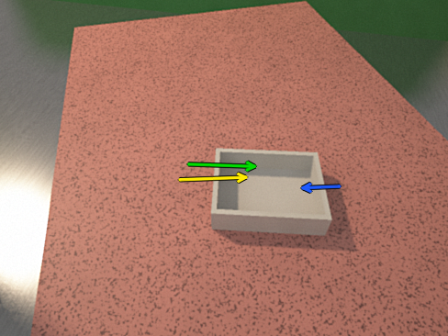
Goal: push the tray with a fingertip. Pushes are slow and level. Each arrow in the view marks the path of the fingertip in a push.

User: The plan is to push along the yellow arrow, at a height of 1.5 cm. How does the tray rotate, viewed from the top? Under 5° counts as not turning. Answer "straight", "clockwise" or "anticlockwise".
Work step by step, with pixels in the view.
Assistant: The push goes from (179, 179) to (245, 177).
In the view, it goes mostly right.
The center of mass is at (266, 191). Projected to the push's height, it's at (267, 187).
The push's line passes above the center of mass.
Pushing right, above the center of mass, turns it clockwise.
Answer: clockwise
